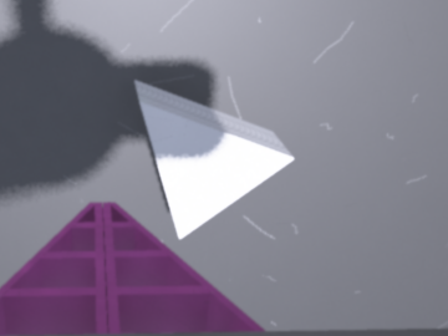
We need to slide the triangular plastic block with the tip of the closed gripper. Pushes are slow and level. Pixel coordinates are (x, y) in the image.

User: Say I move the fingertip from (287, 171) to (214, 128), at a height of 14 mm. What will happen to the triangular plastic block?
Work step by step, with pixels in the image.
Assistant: In the image, it goes mostly left.
The center of mass is at (198, 154).
The push's line passes above the center of mass.
Pushing left, above the center of mass, turns it counterclockwise.
Answer: It slides, and turns counterclockwise by about 45° (seen from above).
